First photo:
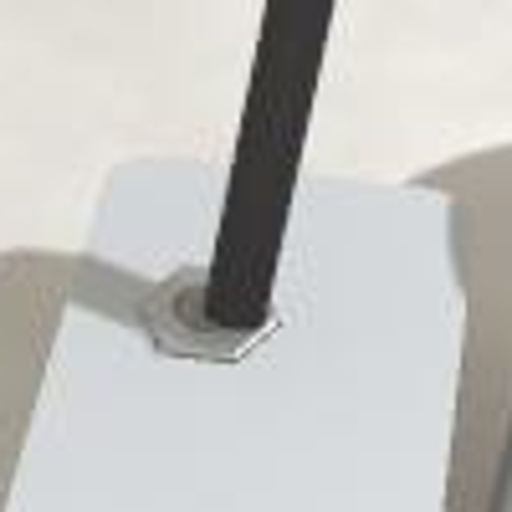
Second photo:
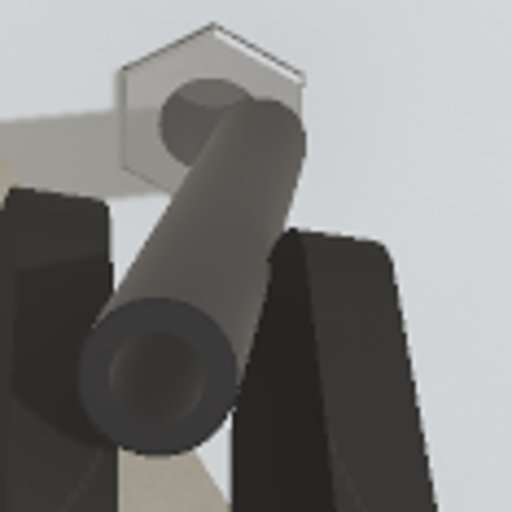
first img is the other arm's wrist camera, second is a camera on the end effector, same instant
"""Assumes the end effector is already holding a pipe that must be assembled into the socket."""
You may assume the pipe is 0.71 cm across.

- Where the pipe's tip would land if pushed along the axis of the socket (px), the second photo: [260, 133]
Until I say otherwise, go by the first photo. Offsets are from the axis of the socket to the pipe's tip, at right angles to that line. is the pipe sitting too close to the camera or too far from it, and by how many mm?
too close to the camera, 2.8 mm
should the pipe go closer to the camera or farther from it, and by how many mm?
farther from the camera, 2.8 mm
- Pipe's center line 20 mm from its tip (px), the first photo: [269, 147]
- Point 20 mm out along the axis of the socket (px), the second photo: [206, 248]
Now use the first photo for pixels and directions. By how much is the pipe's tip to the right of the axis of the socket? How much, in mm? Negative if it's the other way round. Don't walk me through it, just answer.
2.7
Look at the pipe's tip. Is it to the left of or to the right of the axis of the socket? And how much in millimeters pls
2.7 mm right
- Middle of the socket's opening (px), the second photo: [210, 125]
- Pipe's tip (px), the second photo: [260, 143]
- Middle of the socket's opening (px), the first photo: [208, 307]
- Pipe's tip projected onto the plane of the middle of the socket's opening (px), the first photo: [232, 326]
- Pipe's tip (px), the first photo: [233, 315]
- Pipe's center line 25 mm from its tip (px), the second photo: [241, 187]
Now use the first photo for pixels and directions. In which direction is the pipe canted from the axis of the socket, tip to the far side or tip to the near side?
Near side
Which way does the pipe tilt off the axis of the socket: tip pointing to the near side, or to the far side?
Near side
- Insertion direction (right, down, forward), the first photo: [-0.07, 0.78, 0.63]
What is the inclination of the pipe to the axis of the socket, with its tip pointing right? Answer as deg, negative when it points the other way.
-8.4
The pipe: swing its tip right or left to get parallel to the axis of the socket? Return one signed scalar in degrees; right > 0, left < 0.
8.4
